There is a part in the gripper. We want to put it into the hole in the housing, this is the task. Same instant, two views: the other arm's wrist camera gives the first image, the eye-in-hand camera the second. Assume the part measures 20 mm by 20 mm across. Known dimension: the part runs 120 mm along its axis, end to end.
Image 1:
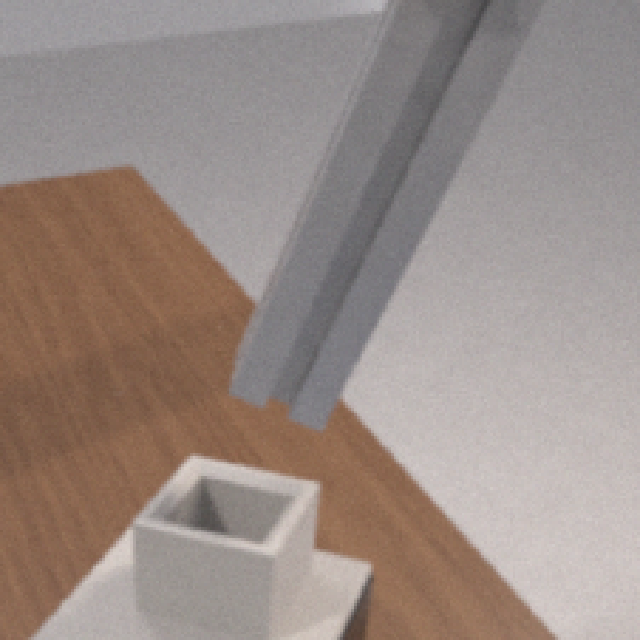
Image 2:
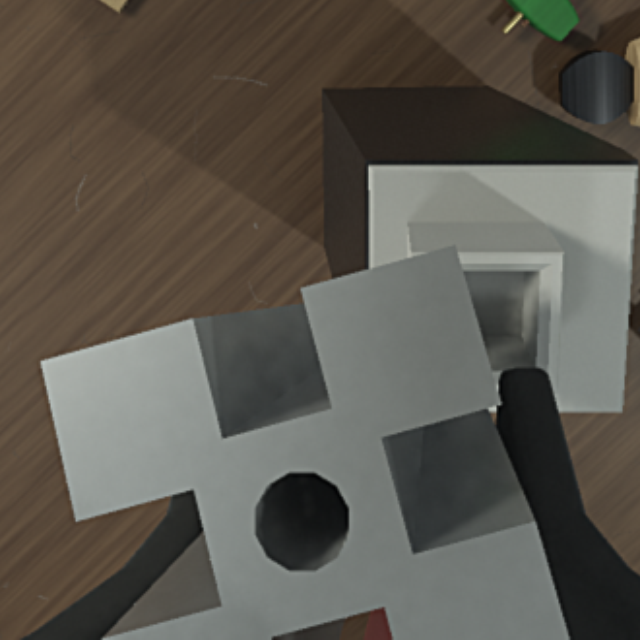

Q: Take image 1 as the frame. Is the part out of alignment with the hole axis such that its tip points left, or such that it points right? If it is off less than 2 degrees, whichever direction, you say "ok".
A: Left
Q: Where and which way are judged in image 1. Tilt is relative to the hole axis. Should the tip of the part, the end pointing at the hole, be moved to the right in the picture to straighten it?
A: Yes
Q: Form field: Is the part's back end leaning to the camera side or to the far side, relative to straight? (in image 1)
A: The back end leans 3° to the camera side.
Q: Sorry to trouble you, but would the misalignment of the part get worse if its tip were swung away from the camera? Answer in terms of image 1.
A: Yes
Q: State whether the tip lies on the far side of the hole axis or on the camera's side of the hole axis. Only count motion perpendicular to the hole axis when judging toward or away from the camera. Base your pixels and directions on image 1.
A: Far side
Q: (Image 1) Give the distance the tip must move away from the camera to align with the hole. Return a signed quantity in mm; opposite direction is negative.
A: -15.0
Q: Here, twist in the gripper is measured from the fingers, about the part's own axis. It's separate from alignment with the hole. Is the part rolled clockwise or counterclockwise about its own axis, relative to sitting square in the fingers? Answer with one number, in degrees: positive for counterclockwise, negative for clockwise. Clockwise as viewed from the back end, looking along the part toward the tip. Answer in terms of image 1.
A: 16
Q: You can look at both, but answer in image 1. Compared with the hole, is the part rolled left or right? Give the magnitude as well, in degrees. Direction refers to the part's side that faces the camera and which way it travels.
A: Right, 16 degrees
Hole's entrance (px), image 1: [229, 500]
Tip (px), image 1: [278, 390]
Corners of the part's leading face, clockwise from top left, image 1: [237, 351], [323, 387], [321, 432], [228, 394]
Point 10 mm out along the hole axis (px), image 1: [231, 457]
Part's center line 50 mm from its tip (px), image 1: [393, 145]
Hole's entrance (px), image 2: [485, 325]
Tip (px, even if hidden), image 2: [402, 344]
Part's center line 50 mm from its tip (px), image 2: [387, 371]
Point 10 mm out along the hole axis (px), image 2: [492, 345]
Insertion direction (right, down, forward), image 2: [0.00, -0.22, 0.98]
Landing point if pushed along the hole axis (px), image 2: [399, 308]
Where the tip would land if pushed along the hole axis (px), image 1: [273, 467]
